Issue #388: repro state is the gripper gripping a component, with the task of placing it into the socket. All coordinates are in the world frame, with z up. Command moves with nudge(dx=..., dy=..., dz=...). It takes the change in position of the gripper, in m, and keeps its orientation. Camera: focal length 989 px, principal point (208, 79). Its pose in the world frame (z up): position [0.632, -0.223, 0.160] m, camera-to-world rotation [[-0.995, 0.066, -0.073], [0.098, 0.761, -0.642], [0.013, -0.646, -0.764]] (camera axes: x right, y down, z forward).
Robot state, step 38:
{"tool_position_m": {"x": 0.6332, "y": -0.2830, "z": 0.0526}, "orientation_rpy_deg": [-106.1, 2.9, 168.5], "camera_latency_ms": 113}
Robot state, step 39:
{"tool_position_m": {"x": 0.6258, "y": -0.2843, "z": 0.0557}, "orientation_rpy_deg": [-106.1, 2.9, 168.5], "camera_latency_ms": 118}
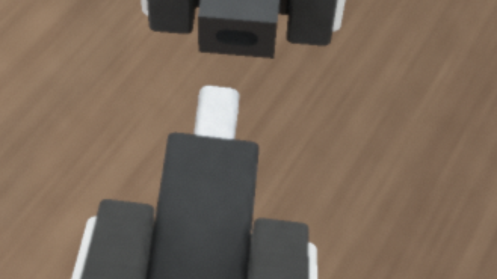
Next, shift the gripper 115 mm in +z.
nudge(dx=0.0000, dy=0.0000, dz=0.1150)
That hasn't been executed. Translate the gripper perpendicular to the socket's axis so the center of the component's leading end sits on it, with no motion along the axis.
nudge(dx=-0.0014, dy=0.0002, dz=-0.0008)
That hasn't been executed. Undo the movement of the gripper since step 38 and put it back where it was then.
nudge(dx=0.0074, dy=0.0013, dz=-0.0031)
